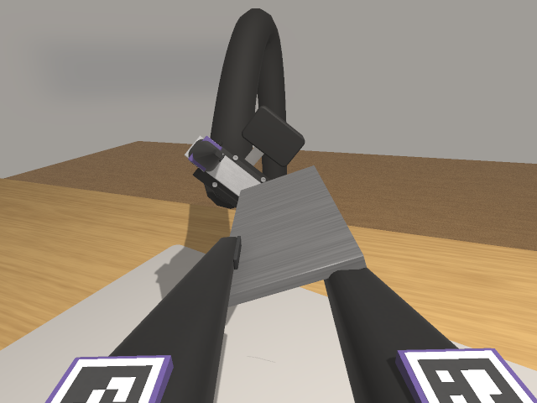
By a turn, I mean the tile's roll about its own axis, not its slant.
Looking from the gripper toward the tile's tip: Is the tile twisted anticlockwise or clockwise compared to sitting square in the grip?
anticlockwise

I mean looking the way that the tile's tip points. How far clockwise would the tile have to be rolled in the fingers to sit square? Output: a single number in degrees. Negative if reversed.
18

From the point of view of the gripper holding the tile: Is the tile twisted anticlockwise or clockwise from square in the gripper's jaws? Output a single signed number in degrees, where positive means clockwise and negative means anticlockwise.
-18
